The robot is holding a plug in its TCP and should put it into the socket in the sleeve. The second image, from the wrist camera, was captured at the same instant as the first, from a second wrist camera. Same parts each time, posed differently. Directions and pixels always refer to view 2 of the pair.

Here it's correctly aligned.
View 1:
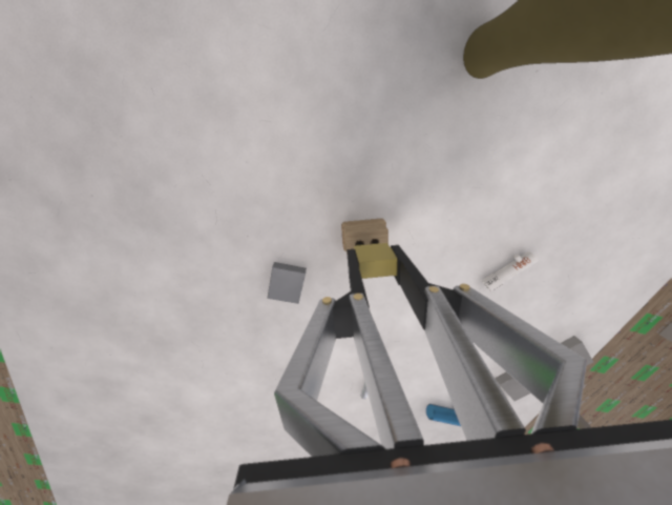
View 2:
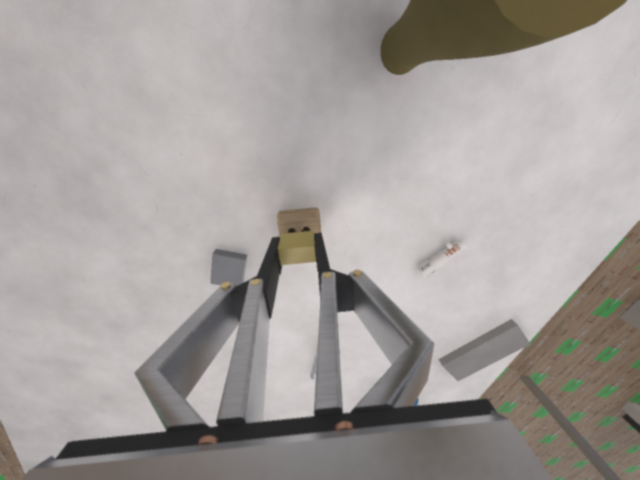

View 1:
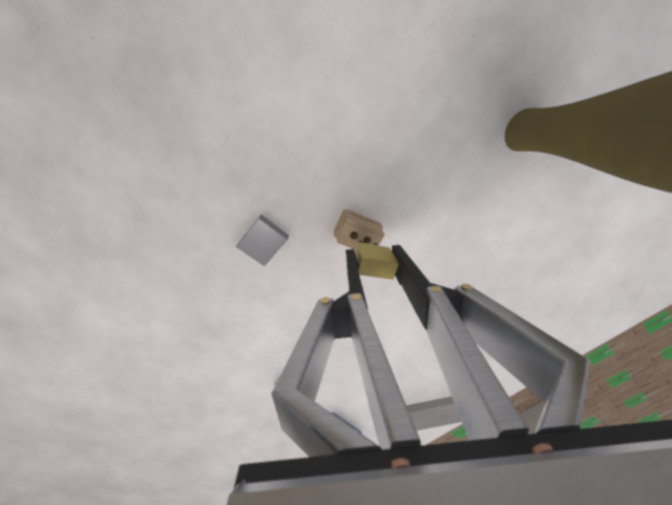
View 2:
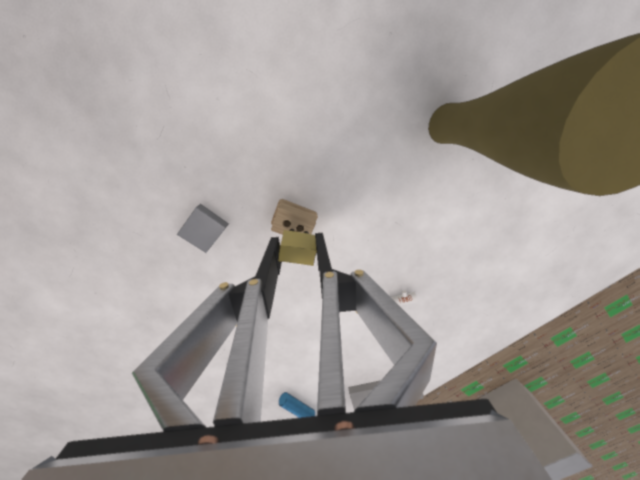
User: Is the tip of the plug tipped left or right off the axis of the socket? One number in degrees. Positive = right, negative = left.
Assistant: 0.0
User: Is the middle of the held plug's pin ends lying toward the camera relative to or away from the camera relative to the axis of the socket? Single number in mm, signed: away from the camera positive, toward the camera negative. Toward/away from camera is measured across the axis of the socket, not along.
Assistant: 2.2
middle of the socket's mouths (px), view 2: (293, 226)
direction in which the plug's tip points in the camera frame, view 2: [-0.05, -0.43, 0.90]
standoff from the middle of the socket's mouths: 6.4 mm

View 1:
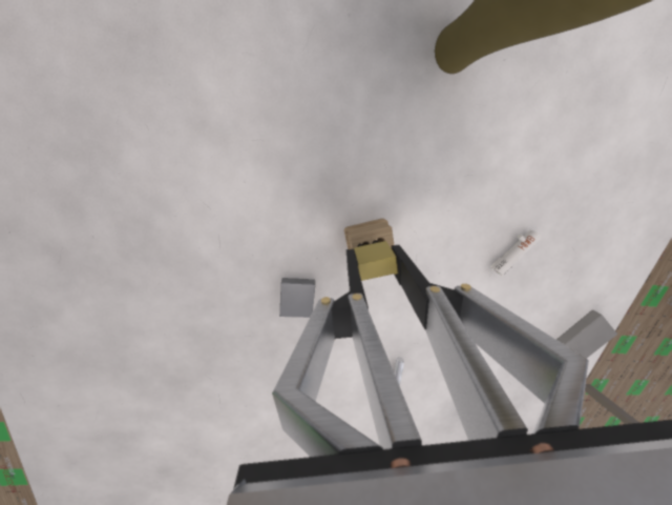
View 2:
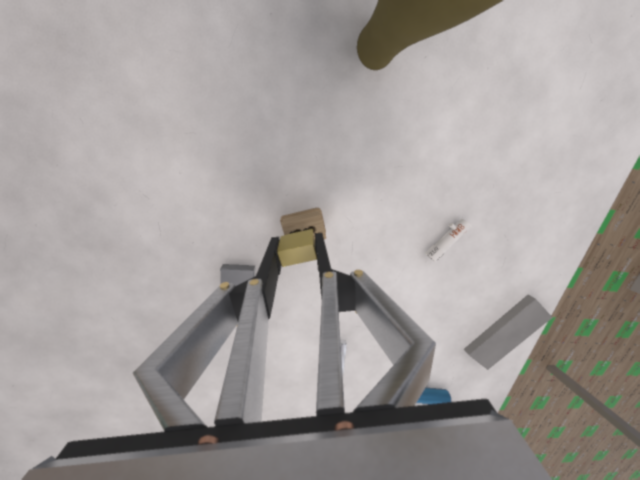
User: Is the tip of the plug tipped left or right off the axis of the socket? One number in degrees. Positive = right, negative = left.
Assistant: 4.6
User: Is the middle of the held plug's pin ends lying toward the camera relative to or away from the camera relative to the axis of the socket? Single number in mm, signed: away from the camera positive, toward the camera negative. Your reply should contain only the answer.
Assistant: -0.7
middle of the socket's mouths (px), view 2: (304, 231)
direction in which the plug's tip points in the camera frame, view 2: [-0.05, -0.43, 0.90]
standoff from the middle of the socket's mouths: 1.0 mm
